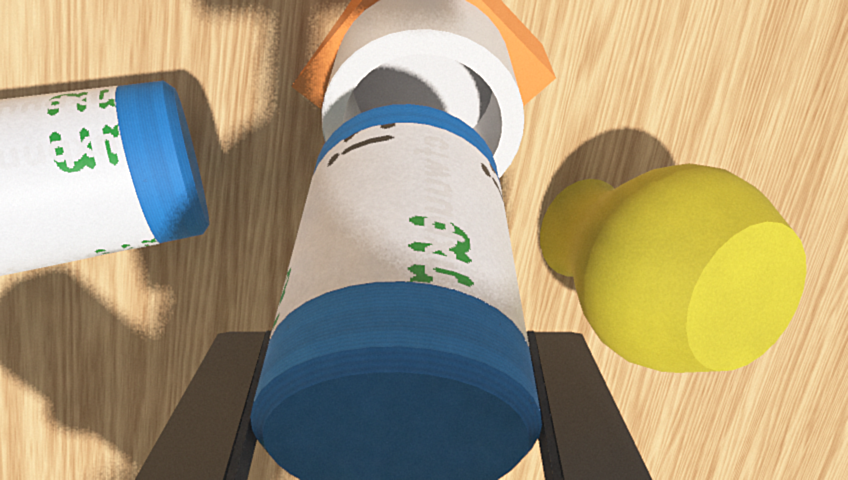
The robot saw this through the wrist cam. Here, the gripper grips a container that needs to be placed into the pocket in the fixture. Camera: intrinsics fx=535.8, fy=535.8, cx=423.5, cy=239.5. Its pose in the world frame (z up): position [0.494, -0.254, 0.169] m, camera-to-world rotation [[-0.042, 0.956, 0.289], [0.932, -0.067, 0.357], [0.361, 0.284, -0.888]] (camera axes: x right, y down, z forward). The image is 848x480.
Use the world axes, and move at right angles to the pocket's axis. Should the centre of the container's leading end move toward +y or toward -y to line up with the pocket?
+y
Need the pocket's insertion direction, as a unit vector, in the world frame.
[-0.43, 0.31, -0.85]
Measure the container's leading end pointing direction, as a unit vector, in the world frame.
[-0.43, 0.31, -0.85]
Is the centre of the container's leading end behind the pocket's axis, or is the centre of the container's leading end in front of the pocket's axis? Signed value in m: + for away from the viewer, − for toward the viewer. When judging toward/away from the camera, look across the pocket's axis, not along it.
-0.0032
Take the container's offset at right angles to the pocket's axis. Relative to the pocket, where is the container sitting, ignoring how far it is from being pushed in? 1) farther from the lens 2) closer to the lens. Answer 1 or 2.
2
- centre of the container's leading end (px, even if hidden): [407, 181]
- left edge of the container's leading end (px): [326, 179]
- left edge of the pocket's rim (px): [343, 129]
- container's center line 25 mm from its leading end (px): [403, 262]
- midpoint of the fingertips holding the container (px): [400, 339]
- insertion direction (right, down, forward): [0.00, -0.67, 0.74]
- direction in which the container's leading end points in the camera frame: [0.00, -0.67, 0.74]
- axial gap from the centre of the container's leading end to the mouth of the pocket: 0.0265 m
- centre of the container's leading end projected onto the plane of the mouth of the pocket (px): [409, 119]
